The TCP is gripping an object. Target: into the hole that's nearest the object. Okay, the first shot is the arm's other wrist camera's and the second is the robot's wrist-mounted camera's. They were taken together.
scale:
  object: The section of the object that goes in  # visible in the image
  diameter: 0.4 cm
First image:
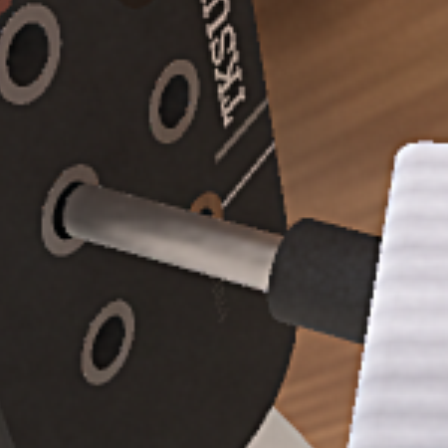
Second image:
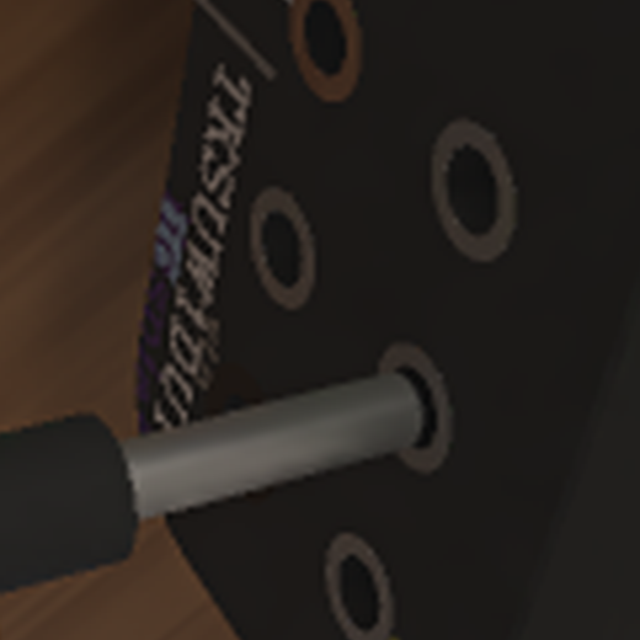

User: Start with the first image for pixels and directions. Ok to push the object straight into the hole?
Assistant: Yes. It's lined up and straight, so slide it straight in.
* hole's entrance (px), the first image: (71, 210)
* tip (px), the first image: (74, 208)
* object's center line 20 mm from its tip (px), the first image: (320, 276)
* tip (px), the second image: (408, 407)
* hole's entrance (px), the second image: (413, 407)
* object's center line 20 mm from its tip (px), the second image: (64, 497)
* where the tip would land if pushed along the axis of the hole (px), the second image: (411, 406)
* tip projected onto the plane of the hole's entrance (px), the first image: (72, 207)
